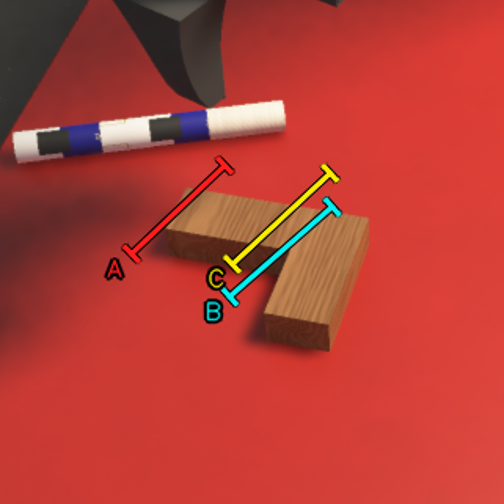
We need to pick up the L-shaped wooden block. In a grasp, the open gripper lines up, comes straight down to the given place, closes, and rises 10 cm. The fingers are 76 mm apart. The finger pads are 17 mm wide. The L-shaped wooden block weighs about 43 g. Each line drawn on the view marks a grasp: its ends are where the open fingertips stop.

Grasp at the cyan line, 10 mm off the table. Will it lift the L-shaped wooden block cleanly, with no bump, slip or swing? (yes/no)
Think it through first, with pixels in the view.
Open fingertips: [229, 296] and [332, 206]
Way in: clear.
The fingers overlap it by 8 mm from their tips.
Width at the pads: 36 mm
Once gripped, the pads press on it about 10° from head-on.
Weight: about 43 g
Center of mass: [280, 255], 12 mm horizontally from the middle of where it's gripped
The pads can hold that.
Answer: yes
